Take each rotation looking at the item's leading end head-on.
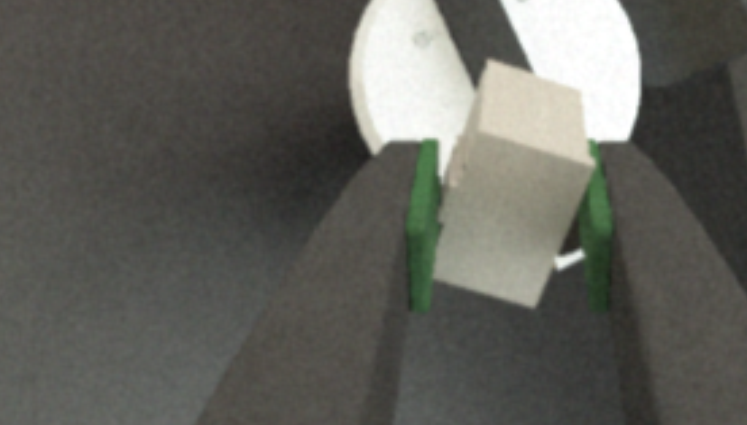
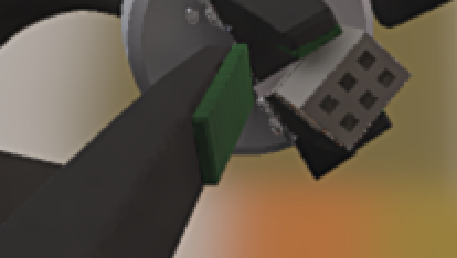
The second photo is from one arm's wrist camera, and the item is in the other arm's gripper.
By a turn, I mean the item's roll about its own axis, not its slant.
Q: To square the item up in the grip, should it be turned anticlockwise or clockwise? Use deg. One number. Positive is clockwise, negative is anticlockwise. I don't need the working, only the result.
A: +19
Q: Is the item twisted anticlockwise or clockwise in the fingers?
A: Anticlockwise
